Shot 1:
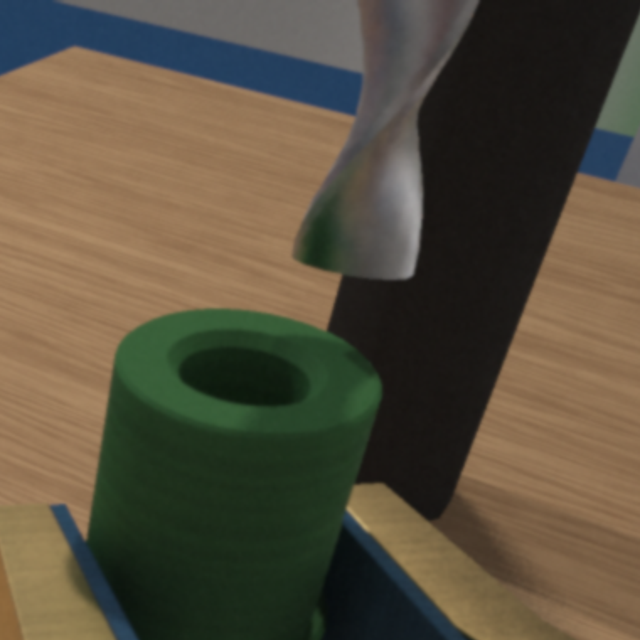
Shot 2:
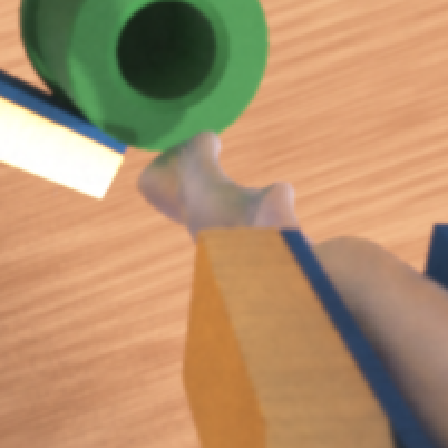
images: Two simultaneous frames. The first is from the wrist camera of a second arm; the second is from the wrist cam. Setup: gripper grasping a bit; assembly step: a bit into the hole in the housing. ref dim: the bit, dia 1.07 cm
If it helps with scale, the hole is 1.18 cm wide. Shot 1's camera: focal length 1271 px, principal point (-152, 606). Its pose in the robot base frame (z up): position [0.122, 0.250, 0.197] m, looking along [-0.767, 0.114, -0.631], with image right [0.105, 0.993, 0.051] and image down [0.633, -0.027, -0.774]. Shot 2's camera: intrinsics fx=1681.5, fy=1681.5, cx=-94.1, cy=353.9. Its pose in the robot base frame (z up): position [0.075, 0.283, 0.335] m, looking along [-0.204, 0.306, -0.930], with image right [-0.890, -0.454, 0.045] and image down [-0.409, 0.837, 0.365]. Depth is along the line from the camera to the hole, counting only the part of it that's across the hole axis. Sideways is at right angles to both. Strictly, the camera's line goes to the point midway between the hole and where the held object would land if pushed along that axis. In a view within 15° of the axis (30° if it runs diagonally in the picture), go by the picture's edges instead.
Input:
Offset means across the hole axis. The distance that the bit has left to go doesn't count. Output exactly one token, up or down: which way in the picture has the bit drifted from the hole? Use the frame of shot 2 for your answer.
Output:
down
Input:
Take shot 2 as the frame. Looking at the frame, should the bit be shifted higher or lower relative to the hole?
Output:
Higher
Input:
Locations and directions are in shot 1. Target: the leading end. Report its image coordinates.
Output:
(351, 265)
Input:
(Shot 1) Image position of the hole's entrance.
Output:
(246, 366)
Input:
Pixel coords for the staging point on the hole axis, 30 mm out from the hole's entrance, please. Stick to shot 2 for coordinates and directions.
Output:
(232, 98)
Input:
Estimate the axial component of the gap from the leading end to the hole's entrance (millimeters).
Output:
6.7
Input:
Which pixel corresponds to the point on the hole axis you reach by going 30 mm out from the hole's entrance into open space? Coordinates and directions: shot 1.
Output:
(327, 14)
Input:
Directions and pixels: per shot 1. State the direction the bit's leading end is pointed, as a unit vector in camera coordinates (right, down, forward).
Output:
[0.03, 0.78, 0.63]
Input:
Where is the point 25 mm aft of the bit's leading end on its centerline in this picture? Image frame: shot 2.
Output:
(239, 215)
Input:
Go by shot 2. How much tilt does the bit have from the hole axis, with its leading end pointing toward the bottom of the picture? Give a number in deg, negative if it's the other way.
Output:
1
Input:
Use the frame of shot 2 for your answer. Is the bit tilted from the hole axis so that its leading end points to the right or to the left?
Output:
left
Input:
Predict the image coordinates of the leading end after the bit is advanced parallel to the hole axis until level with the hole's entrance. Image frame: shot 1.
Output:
(332, 331)
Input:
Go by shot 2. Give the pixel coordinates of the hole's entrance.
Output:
(168, 51)
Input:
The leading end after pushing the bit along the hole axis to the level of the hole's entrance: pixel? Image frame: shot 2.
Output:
(166, 153)
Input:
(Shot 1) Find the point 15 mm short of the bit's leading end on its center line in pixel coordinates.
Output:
(390, 96)
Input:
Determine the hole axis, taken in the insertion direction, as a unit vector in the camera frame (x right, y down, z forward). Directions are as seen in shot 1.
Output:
[0.00, 0.77, 0.64]
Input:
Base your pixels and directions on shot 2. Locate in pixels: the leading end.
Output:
(178, 165)
